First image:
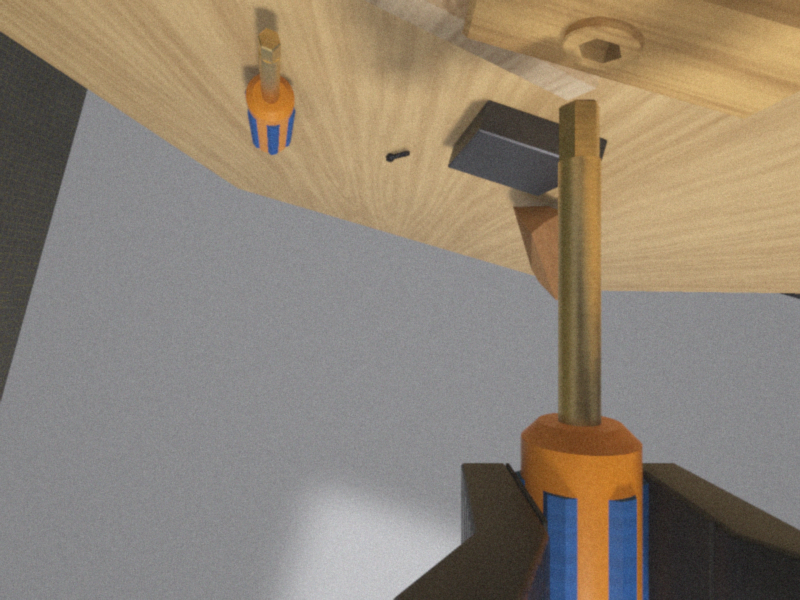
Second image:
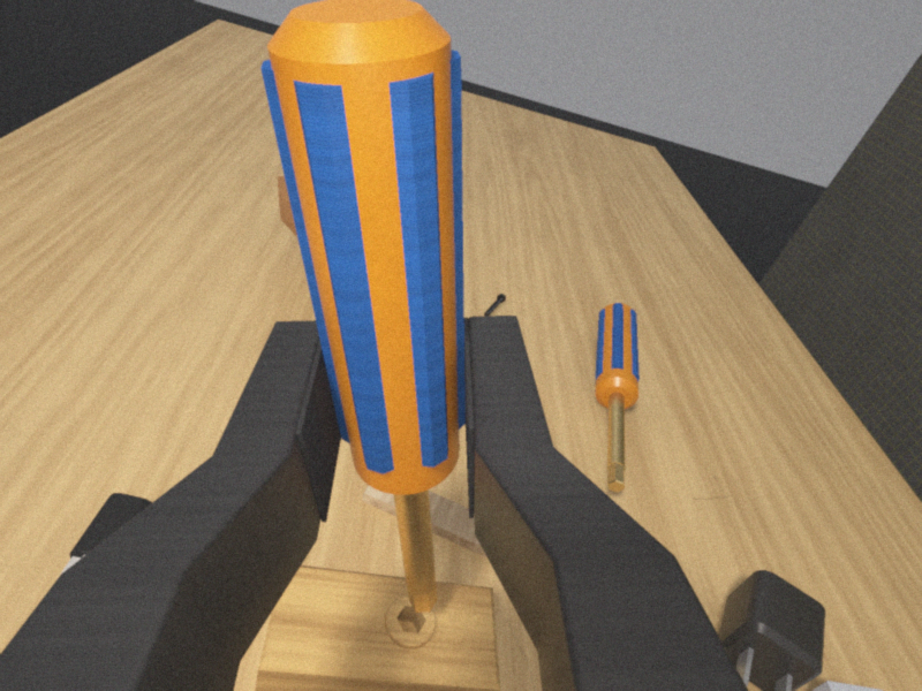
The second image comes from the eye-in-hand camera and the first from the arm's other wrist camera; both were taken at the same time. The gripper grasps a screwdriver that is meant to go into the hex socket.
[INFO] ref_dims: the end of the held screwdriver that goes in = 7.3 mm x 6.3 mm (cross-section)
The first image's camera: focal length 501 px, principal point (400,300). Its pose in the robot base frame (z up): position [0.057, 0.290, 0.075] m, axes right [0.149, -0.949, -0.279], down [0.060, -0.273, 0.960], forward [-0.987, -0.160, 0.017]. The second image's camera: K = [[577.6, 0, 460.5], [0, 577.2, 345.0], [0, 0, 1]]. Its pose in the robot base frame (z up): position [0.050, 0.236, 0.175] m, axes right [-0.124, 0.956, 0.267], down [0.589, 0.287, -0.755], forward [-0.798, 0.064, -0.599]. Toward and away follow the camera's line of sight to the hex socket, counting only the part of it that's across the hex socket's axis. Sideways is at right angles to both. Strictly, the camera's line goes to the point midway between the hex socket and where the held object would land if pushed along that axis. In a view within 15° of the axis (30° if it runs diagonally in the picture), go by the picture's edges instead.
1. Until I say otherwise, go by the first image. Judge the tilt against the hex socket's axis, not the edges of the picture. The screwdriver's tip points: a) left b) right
a
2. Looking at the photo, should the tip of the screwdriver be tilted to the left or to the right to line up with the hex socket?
To the right.
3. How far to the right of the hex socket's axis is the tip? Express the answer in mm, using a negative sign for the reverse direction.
-0.8
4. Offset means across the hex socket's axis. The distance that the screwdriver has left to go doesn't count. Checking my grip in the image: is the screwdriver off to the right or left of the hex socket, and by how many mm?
Left, 0.8 mm
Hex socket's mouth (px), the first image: (599,51)
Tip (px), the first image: (579,105)
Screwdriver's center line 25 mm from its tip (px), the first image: (579,245)
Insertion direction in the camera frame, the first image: [0.28, -0.96, -0.02]
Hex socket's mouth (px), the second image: (411,619)
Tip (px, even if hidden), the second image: (423,600)
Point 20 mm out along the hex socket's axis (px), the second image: (429,581)
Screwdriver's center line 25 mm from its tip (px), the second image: (417,548)
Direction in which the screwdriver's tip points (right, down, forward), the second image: [0.01, 0.77, 0.64]
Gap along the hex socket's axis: 10.2 mm
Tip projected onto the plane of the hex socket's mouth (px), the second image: (414,619)
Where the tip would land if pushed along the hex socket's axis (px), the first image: (595,50)
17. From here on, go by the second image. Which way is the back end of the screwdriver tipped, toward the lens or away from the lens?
Toward the lens
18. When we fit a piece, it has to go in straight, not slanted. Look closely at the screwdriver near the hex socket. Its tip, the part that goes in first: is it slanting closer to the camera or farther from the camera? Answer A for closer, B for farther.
B
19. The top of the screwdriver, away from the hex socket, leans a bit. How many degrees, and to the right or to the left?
15° to the left
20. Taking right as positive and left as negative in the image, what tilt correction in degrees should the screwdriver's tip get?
-15°
